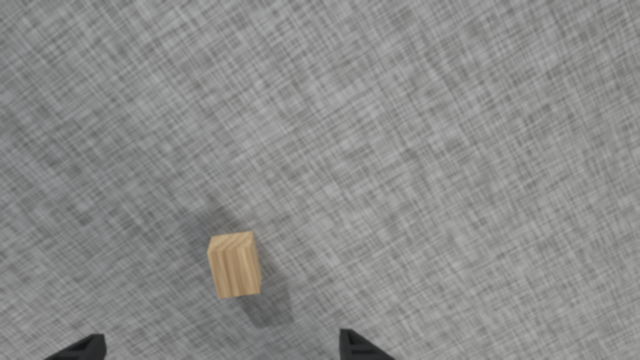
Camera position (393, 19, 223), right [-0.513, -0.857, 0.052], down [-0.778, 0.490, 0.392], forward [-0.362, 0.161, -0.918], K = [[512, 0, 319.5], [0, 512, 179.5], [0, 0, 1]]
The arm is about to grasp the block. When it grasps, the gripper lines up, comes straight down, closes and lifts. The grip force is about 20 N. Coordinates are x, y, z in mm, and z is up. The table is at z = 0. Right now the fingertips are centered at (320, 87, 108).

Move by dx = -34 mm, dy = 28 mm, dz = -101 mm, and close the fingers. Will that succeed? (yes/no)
yes
